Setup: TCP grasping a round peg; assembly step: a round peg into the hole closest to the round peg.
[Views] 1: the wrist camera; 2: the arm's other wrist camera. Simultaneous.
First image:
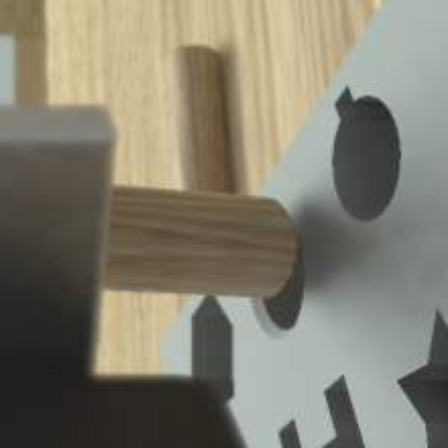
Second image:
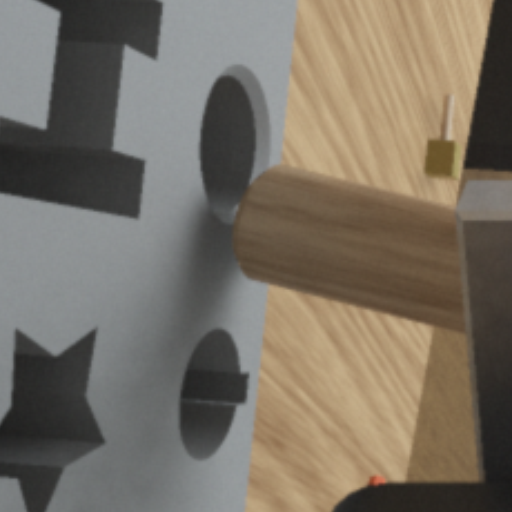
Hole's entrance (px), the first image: (273, 274)
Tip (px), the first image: (272, 247)
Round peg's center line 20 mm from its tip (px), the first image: (186, 242)
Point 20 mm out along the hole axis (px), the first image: (185, 272)
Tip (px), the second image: (258, 219)
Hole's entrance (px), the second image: (237, 145)
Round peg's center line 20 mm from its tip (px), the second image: (365, 246)
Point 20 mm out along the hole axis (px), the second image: (348, 153)
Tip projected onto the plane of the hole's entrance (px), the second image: (227, 217)
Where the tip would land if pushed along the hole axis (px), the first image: (298, 248)
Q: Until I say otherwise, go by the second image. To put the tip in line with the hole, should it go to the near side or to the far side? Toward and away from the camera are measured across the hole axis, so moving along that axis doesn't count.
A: Far side
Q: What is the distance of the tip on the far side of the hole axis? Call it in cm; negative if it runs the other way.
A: -0.23
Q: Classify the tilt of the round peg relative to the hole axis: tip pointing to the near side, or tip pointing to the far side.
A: Far side
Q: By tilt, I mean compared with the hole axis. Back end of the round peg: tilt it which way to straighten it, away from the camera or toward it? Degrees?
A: Away from the camera, 4°
